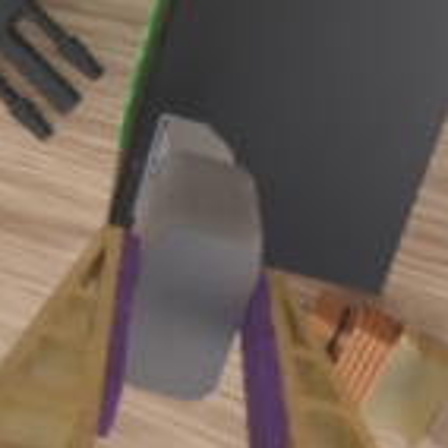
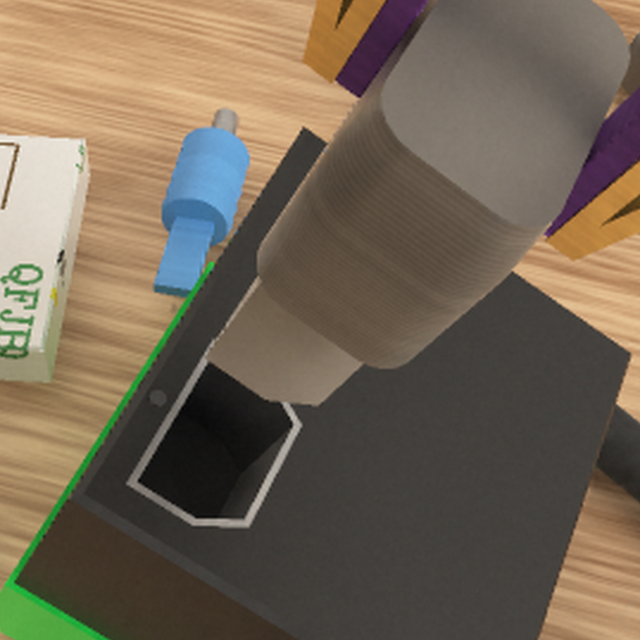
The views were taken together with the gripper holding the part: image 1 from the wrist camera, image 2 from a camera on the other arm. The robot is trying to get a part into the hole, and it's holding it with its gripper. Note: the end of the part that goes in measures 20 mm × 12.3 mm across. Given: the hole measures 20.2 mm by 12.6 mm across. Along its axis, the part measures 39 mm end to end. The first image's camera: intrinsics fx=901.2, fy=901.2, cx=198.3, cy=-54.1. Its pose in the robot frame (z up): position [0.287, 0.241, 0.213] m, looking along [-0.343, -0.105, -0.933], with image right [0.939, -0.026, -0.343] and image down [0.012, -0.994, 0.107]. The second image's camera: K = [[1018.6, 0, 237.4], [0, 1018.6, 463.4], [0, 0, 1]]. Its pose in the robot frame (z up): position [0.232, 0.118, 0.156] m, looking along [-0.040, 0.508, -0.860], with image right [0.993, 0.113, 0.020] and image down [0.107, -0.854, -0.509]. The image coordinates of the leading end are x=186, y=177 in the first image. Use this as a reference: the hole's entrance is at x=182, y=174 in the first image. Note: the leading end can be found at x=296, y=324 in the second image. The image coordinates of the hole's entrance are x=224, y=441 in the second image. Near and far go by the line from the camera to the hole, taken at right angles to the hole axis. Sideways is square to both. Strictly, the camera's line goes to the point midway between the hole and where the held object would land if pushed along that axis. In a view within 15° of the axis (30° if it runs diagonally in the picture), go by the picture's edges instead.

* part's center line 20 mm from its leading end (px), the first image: x=185, y=239
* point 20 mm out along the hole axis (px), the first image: x=181, y=228
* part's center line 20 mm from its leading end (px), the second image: x=388, y=218
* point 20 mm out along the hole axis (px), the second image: x=293, y=368
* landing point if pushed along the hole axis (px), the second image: x=241, y=387
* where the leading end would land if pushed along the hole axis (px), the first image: x=186, y=137
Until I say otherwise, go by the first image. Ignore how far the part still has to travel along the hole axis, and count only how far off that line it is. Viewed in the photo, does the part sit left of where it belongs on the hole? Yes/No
No
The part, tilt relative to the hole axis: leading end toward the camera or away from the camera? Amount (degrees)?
0 deg
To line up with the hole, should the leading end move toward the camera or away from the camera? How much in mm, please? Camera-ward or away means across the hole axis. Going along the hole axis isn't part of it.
away, 7.5 mm
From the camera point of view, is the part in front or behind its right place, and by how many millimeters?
In front, 7.5 mm
